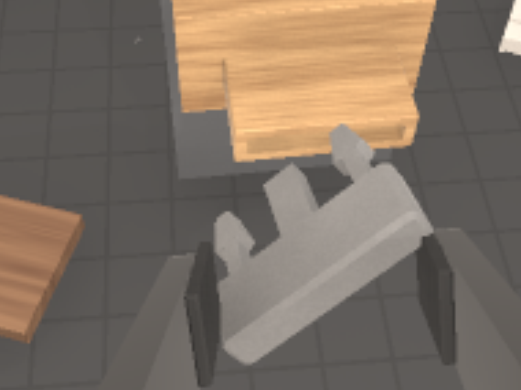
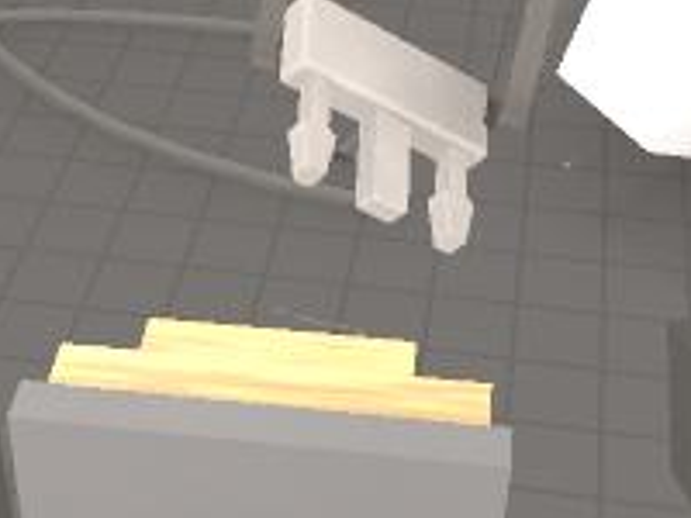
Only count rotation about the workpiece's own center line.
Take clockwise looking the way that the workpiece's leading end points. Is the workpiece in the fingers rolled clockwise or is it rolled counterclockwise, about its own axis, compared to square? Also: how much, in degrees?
Counterclockwise, 31 degrees

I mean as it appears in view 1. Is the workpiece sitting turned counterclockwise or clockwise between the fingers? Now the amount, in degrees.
Counterclockwise, 31 degrees
